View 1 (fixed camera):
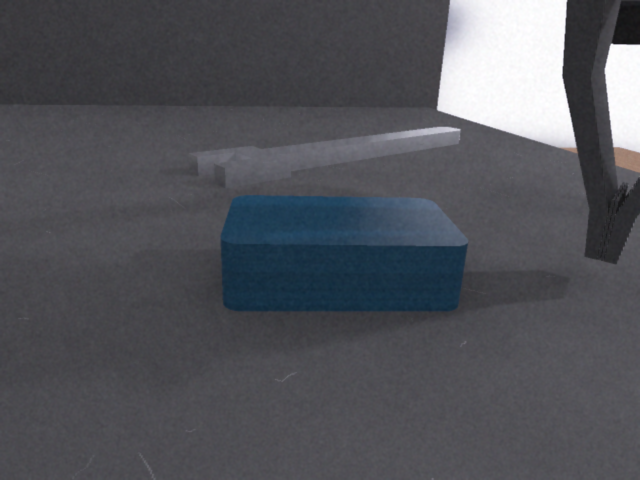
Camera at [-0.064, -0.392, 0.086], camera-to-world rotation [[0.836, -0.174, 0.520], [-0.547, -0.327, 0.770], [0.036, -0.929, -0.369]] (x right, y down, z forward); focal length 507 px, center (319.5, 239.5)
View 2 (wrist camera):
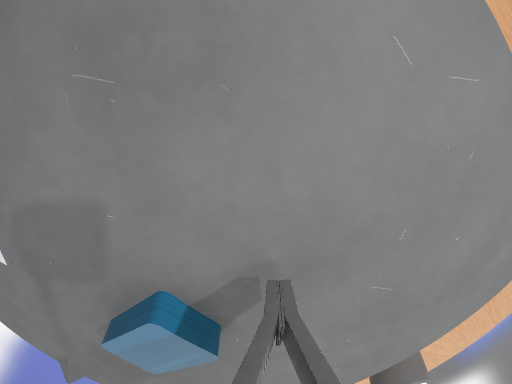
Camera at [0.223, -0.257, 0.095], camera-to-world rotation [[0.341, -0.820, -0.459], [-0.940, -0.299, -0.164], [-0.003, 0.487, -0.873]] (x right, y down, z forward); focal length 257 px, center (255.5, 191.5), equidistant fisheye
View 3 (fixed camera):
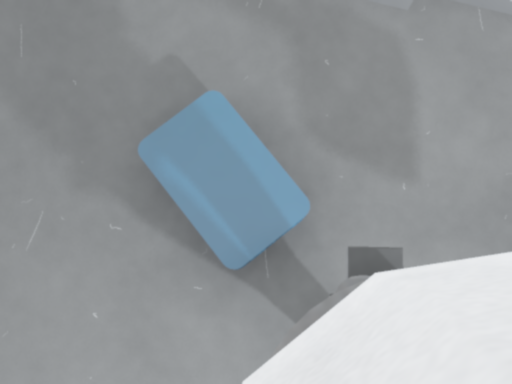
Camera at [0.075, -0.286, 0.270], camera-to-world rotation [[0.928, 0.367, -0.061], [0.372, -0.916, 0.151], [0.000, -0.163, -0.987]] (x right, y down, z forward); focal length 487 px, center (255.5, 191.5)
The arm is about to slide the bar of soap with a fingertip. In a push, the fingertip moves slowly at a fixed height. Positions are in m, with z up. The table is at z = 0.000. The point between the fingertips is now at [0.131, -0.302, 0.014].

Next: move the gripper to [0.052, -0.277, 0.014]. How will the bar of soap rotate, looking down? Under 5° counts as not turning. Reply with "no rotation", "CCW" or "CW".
CW

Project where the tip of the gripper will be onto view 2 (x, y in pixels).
[197, 347]

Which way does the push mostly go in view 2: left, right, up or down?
left

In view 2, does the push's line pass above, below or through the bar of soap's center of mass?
Below it
